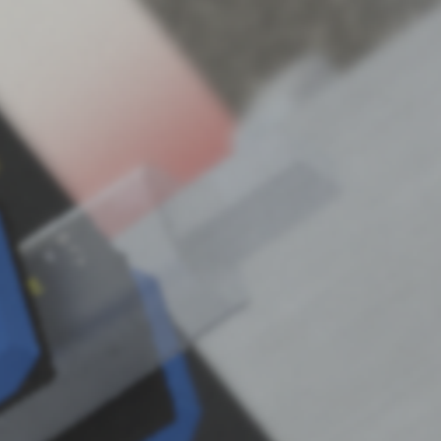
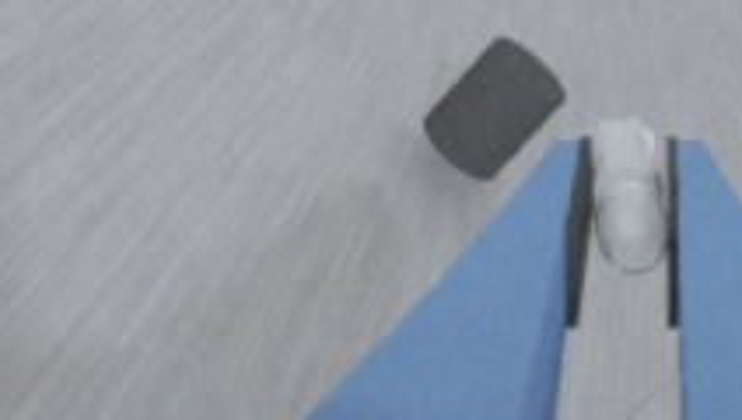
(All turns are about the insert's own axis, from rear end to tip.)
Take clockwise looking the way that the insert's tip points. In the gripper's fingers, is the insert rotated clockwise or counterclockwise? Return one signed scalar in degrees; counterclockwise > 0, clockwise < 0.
0
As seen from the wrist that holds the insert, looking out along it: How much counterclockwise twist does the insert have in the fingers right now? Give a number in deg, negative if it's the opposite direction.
0
